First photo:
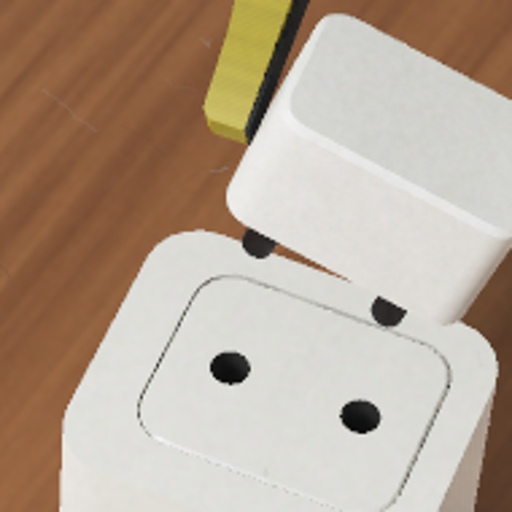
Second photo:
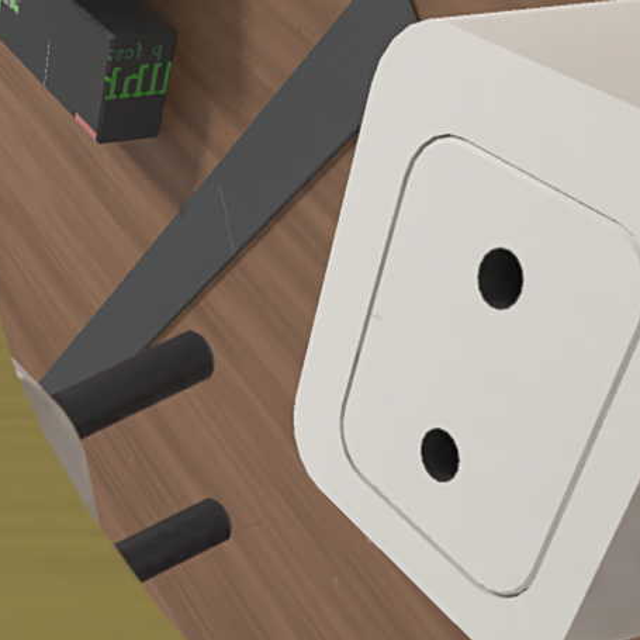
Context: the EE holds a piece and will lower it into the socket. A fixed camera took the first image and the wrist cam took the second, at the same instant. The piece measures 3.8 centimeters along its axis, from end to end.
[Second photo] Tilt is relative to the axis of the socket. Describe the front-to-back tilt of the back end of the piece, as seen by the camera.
Leaning away from the camera
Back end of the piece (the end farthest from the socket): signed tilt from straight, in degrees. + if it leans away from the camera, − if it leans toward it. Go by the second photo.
7°
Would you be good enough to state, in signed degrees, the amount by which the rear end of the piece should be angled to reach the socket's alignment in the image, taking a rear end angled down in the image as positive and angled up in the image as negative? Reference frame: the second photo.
-14°
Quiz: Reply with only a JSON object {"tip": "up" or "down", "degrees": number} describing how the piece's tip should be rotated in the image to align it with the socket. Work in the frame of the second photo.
{"tip": "down", "degrees": 14}
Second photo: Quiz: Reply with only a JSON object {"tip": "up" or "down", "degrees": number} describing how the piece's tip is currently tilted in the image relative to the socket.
{"tip": "up", "degrees": 14}
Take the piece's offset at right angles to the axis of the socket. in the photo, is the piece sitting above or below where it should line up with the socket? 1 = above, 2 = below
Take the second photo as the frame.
2
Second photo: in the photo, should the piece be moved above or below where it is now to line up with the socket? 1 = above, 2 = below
1
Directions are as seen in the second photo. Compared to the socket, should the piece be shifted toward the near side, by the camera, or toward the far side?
Toward the near side, 1.2 mm.
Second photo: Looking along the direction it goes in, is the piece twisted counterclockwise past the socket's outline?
Yes.
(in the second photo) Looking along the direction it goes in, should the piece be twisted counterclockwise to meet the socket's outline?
No.
